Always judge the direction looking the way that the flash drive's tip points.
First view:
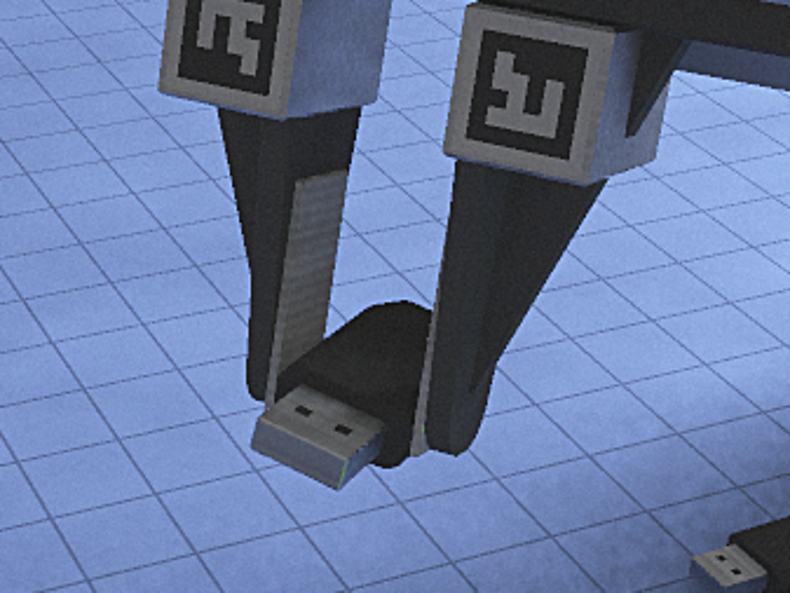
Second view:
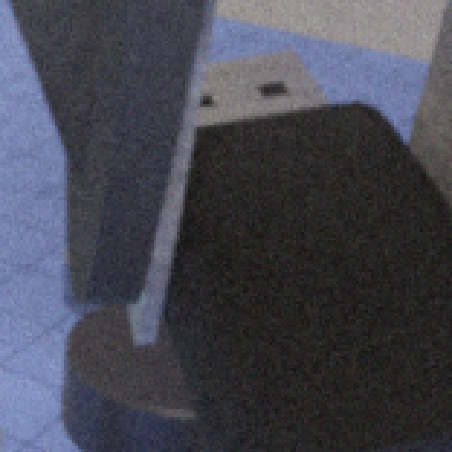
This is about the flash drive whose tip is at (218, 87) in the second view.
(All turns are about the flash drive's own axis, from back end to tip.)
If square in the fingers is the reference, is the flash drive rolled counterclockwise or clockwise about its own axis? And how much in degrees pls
counterclockwise, 11°
